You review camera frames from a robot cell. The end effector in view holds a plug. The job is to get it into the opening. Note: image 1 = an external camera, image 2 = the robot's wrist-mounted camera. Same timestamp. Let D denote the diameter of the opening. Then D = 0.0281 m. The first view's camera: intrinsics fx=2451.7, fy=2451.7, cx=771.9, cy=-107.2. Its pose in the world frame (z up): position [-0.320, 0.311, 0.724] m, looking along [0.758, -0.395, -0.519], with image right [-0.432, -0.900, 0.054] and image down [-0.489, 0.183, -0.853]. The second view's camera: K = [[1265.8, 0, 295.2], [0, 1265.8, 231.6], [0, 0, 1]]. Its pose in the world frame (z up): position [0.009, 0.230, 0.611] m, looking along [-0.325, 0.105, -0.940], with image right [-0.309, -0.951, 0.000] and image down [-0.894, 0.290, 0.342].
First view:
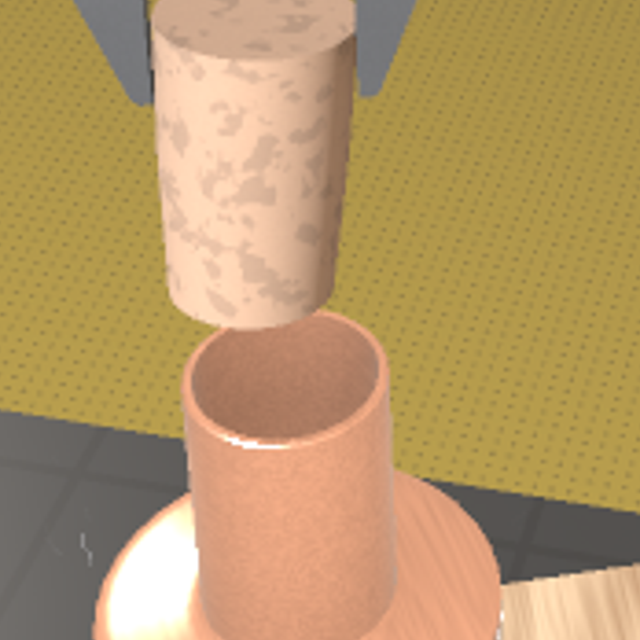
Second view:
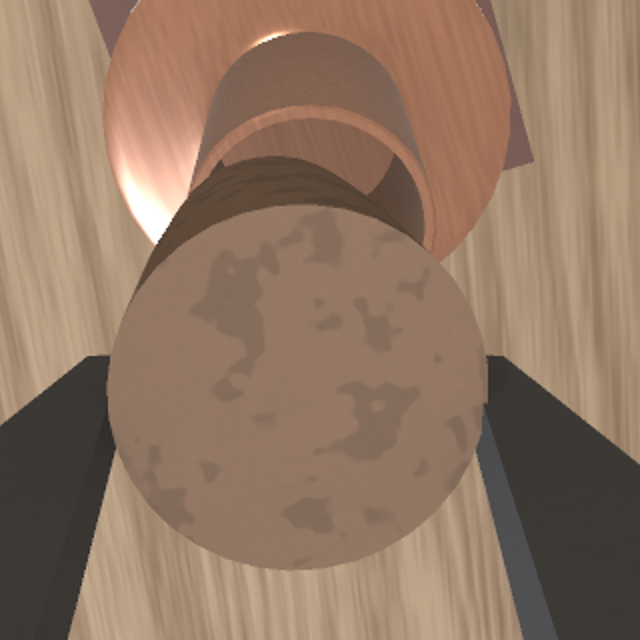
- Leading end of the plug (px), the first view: x=251, y=284
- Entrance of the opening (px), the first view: x=285, y=373
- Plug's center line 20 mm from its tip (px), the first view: x=253, y=166
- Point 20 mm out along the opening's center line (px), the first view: x=278, y=272
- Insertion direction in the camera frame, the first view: [-0.05, 0.85, 0.52]
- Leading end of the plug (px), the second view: x=273, y=264
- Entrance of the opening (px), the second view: x=310, y=229
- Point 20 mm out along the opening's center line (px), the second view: x=312, y=292
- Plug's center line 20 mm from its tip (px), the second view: x=282, y=311
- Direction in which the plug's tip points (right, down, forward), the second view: [-0.06, -0.19, 0.98]
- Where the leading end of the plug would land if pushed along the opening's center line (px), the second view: x=275, y=215
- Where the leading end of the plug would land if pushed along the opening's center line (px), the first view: x=257, y=367
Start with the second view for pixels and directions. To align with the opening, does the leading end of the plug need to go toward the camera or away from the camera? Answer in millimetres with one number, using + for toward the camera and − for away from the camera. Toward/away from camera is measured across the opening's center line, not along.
-1.7
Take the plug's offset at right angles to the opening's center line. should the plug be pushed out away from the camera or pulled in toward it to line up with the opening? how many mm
pushed out away from the camera, 1.7 mm
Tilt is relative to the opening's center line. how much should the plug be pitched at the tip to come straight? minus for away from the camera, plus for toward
+9°
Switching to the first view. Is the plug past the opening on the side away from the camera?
Yes
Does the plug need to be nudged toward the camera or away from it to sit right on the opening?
Toward it
